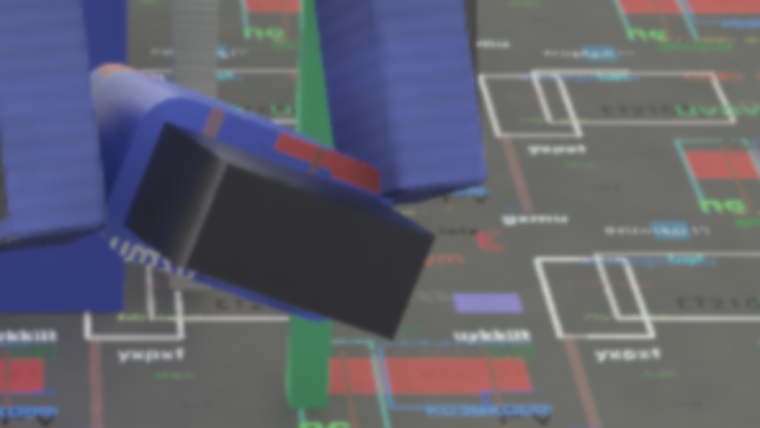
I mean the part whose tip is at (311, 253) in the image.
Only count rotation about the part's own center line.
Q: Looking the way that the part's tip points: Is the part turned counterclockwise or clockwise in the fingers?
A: Counterclockwise
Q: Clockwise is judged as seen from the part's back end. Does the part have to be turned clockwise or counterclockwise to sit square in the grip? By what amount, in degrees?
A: 26° clockwise
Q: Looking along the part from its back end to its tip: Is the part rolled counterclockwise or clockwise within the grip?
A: Counterclockwise
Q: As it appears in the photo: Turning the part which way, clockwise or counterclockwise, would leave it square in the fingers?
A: Counterclockwise
